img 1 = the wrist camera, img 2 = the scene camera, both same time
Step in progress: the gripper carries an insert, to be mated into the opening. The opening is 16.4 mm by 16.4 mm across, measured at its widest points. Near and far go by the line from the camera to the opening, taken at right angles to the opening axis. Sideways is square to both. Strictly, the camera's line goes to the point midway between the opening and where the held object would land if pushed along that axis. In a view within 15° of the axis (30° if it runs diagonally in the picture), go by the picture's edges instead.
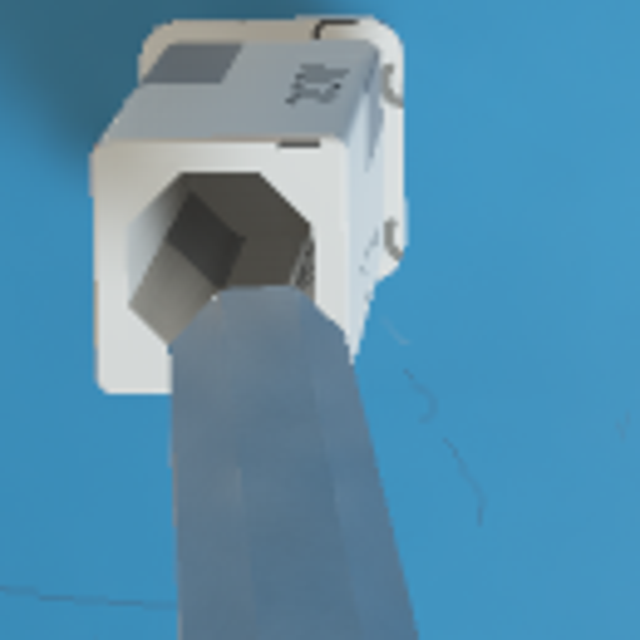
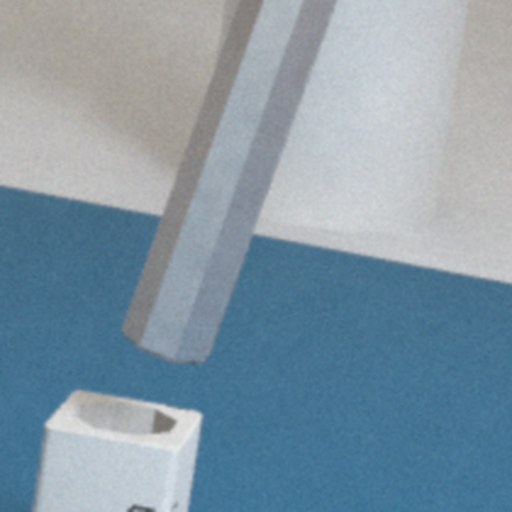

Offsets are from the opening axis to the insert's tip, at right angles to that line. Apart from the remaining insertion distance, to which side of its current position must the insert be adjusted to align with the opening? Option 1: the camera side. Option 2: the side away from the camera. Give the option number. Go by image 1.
1
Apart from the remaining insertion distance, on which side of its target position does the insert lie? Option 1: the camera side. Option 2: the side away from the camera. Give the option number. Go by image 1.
2
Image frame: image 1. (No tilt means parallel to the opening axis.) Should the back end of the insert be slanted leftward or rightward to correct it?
It should be slanted leftward.
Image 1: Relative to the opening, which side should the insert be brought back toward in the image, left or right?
Left
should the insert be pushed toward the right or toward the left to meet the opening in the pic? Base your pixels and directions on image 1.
toward the left
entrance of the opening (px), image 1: (220, 265)
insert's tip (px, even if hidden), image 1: (257, 370)
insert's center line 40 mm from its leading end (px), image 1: (289, 604)
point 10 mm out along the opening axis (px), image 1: (201, 307)
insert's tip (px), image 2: (163, 346)
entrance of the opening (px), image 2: (125, 418)
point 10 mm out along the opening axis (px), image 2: (134, 358)
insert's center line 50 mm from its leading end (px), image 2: (267, 59)
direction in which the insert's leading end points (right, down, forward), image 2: [-0.34, 0.94, 0.06]
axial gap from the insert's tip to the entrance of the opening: 13.9 mm
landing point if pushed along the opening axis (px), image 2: (151, 430)
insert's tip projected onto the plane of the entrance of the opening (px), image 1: (279, 309)
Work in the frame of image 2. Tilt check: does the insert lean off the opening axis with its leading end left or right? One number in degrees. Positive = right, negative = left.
-11
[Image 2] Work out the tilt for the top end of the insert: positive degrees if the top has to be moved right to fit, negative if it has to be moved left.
-11°
